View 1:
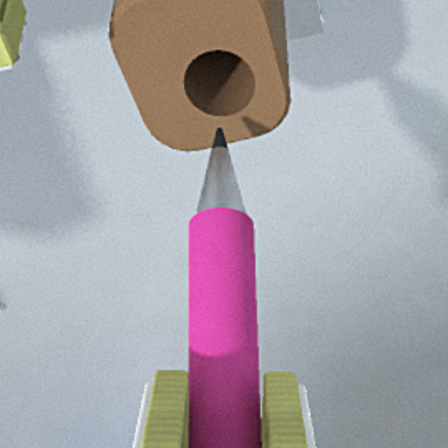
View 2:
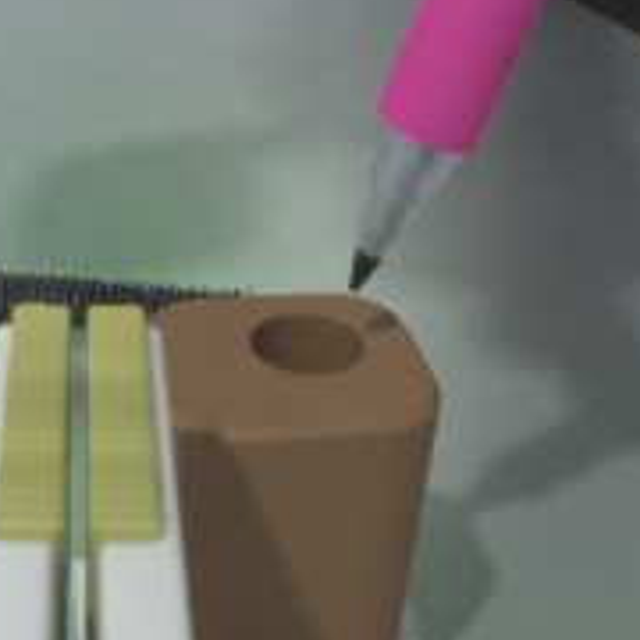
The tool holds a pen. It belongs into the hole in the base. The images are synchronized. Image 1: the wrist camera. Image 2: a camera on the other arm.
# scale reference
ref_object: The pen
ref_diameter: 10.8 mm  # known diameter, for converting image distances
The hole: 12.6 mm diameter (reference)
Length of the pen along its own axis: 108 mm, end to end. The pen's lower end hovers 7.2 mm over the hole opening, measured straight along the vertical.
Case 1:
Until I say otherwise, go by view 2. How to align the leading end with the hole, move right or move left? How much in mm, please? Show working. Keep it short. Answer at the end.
Leading end at (353, 289), hole at (307, 343)
Gap along the axis ≈ 7.2 mm
Pushed straight in, it lands at (346, 347)
Its miss has a component of 39.0 px right
Scale that way ≈ 9.27 px/mm
Offset = 39.0 / 9.27 = 4.2 mm
=> 4.2 mm left
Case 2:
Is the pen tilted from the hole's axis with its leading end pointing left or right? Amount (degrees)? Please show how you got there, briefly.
Leading end at (353, 289)
30 mm back along its center line: (467, 34)
If it were straight, that would be at (382, 15)
The difference has a component of 87.2 px right
At about 10.4 px/mm, that's 87.2 / 10.4 = 8.4 mm
Its back end leans asin(8.4 / 30) = 16° that way, so its leading end points left
=> 16° left
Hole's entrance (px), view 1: (219, 84)
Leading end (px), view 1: (219, 129)
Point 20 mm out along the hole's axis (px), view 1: (217, 154)
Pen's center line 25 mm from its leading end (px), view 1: (221, 254)
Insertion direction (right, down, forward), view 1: [-0.03, -0.80, 0.60]
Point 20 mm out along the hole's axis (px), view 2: (323, 174)
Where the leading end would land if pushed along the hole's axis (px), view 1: (220, 106)
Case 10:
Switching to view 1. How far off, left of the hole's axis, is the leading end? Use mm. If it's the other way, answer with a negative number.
-0.2
